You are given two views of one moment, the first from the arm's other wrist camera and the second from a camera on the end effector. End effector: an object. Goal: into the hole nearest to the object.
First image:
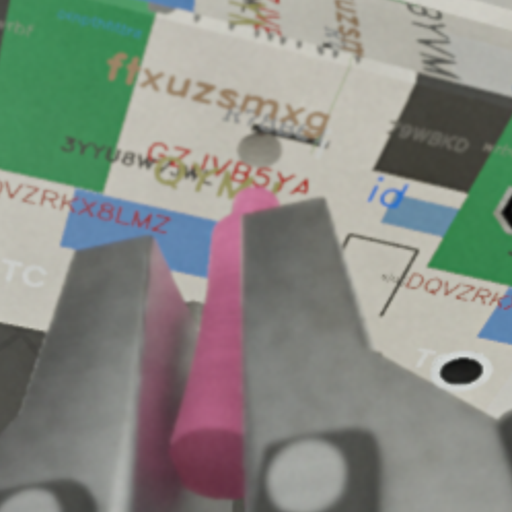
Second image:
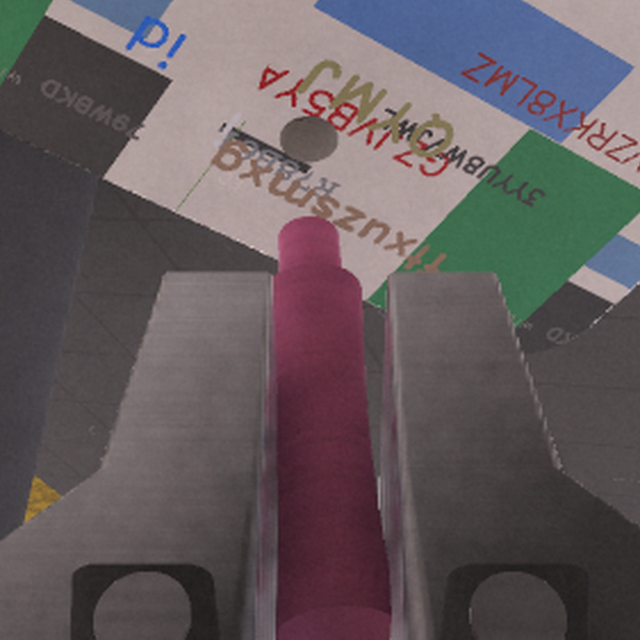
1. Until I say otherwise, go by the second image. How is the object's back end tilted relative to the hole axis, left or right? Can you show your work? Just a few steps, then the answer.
Leading end at (308,235)
30 mm back along its center line: (335,601)
If it were straight, that would be at (303,571)
The difference has a component of 32.3 px right
At about 16.15 px/mm, that's 32.3 / 16.15 = 2.0 mm
Its back end leans asin(2.0 / 30) = 4° that way, so its leading end points left
So: right
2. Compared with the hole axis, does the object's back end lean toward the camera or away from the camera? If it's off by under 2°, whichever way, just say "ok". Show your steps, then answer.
Leading end at (308,235)
30 mm back along its center line: (335,601)
If it were straight, that would be at (303,571)
The difference has a component of 34.6 px away from the camera
At about 9.25 px/mm, that's 34.6 / 9.25 = 3.7 mm
Its back end leans asin(3.7 / 30) = 7° that way, so its leading end points toward the camera
So: away
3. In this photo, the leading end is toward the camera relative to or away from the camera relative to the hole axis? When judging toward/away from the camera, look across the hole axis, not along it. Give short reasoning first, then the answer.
The second image: leading end at (308,235), hole at (309,139)
The first image: leading end at (256,205), hole at (259,150)
Let g be the gap along the axis, d the offset away from the second image's camera, and s the offset to the right in the second image
s ≈ 0.0 mm
In the second image it looks 7.7 mm out along the axis: 0.62 g + 0.79 d = 7.7
In the first image it looks 5.6 mm out along the axis: 0.63 g - 0.75 d + 0.19 s = 5.6
Solving: g = 10.6 mm, d = 1.4 mm
So: away
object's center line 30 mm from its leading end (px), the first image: (221,442)
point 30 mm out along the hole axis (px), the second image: (305,416)
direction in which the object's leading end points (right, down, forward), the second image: [-0.07, -0.69, 0.72]
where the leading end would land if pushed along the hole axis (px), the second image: (309,152)
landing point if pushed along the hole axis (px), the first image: (256,140)
